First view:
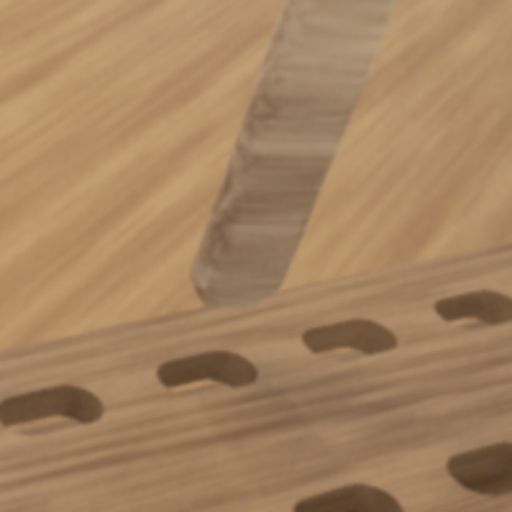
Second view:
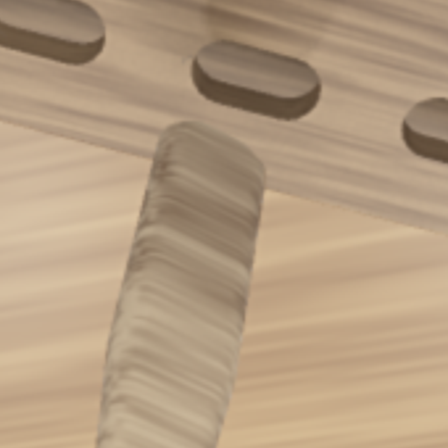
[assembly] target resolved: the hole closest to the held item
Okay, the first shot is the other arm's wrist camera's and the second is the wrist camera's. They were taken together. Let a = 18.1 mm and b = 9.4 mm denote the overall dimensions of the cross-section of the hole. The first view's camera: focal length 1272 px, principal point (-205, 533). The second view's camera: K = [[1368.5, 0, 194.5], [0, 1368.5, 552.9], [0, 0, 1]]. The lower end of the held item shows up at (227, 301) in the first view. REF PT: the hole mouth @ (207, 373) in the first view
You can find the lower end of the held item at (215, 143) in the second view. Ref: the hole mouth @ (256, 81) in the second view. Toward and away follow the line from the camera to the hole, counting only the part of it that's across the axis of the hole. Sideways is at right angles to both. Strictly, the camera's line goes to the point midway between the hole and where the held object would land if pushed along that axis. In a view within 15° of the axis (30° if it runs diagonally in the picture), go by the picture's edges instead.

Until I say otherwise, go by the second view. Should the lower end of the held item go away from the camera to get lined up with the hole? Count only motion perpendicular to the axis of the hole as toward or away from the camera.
No
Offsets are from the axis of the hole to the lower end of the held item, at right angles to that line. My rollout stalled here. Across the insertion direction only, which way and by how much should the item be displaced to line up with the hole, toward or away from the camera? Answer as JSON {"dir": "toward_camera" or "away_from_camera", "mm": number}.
{"dir": "toward_camera", "mm": 4}
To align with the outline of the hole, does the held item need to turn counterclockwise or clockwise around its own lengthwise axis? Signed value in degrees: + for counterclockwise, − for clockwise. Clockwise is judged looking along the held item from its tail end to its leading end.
14
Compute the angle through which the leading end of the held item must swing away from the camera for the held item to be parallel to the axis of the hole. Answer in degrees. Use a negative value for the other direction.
2
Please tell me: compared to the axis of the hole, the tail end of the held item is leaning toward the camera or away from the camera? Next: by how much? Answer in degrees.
2 degrees away
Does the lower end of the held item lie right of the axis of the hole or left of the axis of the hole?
Left
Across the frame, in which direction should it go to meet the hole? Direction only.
right
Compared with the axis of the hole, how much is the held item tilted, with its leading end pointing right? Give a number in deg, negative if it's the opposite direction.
1
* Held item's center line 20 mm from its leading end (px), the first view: (270, 186)
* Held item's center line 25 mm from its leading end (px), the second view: (193, 255)
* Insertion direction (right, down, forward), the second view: [0.09, -0.73, 0.68]
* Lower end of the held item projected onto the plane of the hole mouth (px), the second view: (221, 105)
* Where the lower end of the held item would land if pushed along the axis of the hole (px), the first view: (207, 351)
